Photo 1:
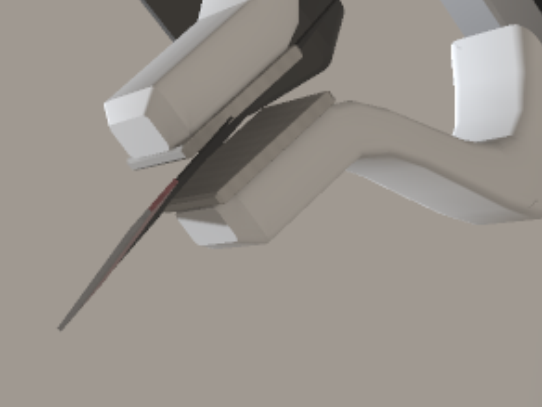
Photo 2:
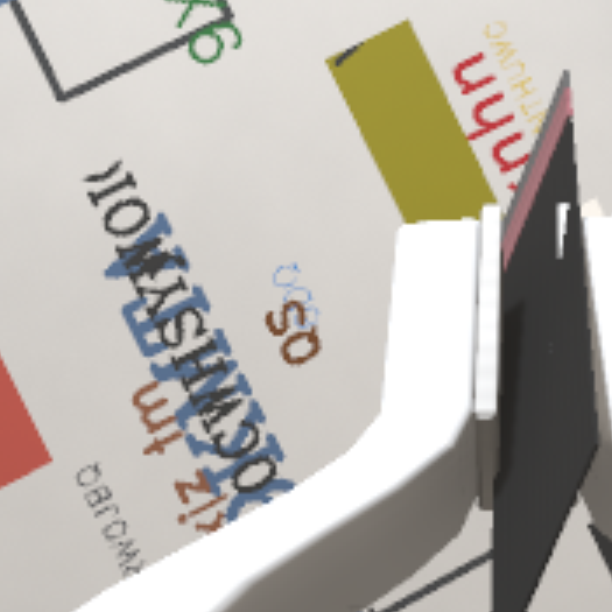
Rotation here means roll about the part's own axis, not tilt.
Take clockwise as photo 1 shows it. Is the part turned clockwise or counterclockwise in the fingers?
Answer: counterclockwise

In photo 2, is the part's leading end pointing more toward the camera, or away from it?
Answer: away

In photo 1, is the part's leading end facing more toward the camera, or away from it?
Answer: toward

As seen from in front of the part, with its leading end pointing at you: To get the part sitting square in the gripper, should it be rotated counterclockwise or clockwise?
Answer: clockwise

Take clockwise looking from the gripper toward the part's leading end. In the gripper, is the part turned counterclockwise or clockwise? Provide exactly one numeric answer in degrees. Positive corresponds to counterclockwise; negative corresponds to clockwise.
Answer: -20
